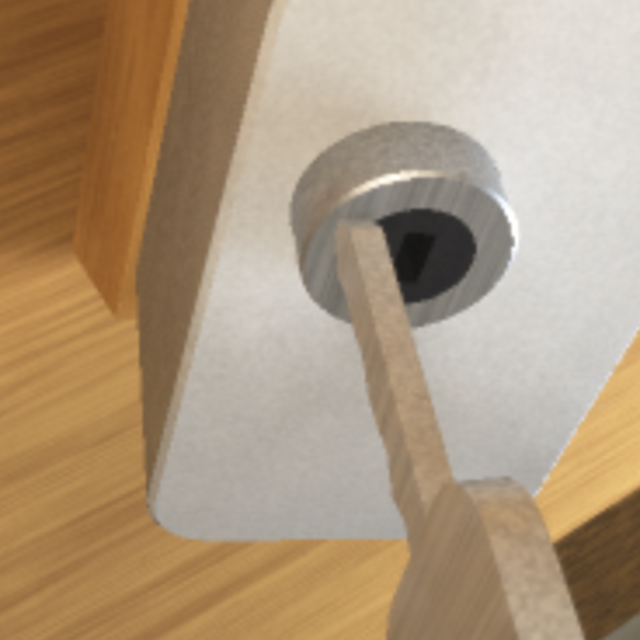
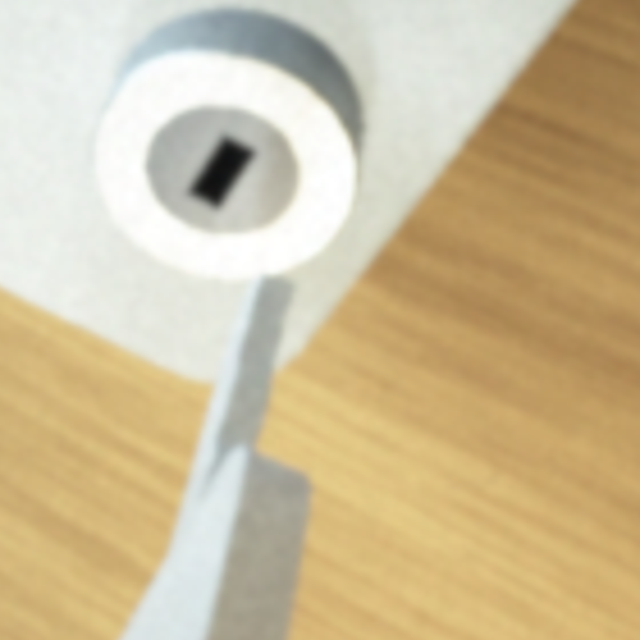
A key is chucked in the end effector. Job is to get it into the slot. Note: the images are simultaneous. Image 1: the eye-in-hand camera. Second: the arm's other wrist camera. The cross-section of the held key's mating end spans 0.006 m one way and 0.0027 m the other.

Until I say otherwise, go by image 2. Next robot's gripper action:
Swing the key's rear end 2° right and 3° to the far side, pivoting on its leading end. Twist it 6° clockwise, as seen from its rear end. Move the key 5 mm left and 7 mm to the near side. Then slide it straight in.
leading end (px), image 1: (352, 227)
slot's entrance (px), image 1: (411, 258)
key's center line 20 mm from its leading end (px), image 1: (404, 423)
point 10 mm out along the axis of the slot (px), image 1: (433, 340)
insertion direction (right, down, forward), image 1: [-0.23, -0.73, 0.64]
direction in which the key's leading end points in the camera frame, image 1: [-0.26, -0.76, 0.59]
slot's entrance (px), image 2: (221, 172)
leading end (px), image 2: (270, 283)
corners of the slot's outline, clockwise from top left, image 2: (223, 132), (258, 150), (219, 210), (185, 193)
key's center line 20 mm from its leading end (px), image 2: (227, 451)
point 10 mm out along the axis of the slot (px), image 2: (201, 250)
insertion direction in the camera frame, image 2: [0.22, -0.59, 0.78]
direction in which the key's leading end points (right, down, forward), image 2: [0.25, -0.53, 0.81]
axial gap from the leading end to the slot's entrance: 3 mm
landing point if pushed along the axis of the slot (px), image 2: (274, 263)
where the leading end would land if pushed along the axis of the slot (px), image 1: (347, 207)

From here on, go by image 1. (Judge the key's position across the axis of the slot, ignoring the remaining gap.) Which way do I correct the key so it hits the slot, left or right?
right

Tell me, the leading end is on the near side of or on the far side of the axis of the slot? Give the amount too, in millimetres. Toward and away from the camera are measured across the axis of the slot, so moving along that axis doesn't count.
8 mm to the near side

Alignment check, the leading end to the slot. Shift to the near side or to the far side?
far side
